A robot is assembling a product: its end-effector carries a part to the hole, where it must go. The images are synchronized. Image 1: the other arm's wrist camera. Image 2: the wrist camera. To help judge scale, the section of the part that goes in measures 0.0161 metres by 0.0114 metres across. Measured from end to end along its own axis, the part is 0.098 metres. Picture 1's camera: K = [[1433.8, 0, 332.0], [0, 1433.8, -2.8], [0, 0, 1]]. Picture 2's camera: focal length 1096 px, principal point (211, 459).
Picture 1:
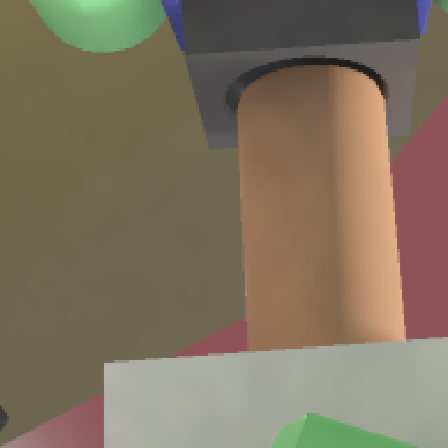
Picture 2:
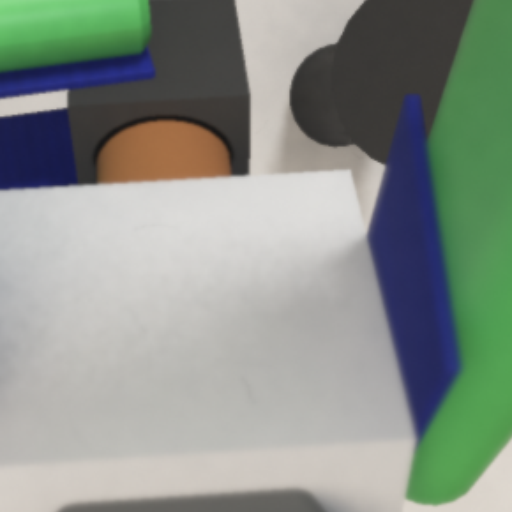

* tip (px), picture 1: (310, 100)
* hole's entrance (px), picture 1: (306, 99)
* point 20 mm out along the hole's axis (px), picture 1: (323, 362)
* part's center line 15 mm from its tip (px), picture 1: (323, 294)
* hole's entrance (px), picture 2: (163, 160)
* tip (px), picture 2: (163, 159)
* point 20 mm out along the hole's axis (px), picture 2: (170, 269)
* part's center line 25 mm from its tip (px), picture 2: (172, 298)
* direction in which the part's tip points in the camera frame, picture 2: [-0.07, -0.77, 0.63]
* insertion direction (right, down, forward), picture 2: [-0.07, -0.77, 0.63]
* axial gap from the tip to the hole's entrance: 0.2 mm
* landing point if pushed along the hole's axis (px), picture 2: (163, 158)
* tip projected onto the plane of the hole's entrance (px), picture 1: (310, 98)
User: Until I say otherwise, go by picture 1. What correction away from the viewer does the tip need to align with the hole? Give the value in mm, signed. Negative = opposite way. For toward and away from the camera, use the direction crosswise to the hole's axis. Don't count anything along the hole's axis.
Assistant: 0.0
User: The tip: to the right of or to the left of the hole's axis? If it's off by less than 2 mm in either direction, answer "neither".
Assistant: neither
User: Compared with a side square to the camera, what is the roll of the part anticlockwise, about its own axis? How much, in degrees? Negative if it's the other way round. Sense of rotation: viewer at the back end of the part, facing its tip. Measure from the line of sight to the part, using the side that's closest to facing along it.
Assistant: 0
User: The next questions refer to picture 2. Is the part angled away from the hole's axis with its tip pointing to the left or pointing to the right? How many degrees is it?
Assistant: 0°
